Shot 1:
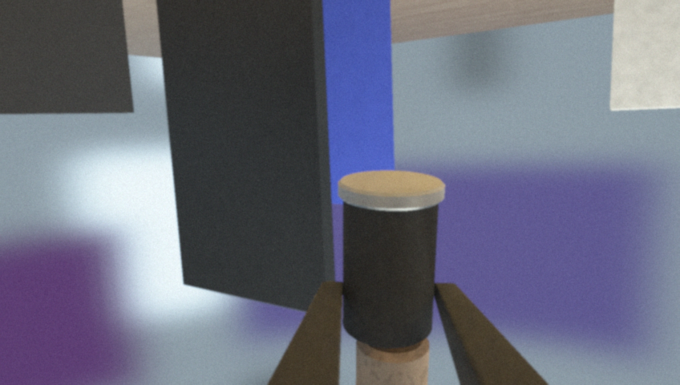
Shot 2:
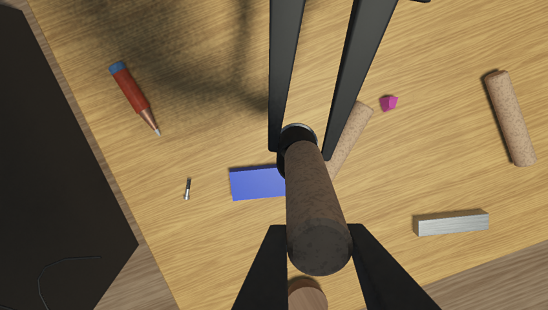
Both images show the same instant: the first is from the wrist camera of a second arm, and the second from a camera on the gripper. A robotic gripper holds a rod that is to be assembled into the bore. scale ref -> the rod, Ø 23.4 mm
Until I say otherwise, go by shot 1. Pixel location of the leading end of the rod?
(392, 336)

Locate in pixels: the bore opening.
(387, 323)

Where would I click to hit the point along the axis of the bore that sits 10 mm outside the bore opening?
(386, 351)

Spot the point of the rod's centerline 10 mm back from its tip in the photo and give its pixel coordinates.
(391, 363)

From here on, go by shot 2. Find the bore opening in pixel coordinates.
(299, 162)

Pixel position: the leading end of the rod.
(303, 157)

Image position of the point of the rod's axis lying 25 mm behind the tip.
(305, 170)

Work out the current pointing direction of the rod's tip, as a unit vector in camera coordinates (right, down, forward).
[0.02, -0.28, 0.96]

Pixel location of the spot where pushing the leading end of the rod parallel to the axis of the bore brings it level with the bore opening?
(302, 156)

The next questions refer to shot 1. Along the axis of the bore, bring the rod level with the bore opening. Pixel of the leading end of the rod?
(392, 330)

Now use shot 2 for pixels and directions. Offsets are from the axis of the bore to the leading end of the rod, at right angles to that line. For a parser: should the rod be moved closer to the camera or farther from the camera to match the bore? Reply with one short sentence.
It should be moved farther from the camera.

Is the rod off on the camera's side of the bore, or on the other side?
the camera's side

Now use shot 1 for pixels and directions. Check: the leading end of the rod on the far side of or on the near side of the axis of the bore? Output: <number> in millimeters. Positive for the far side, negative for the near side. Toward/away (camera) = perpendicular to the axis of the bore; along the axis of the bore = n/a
-4.0

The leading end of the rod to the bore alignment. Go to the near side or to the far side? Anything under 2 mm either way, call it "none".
Far side
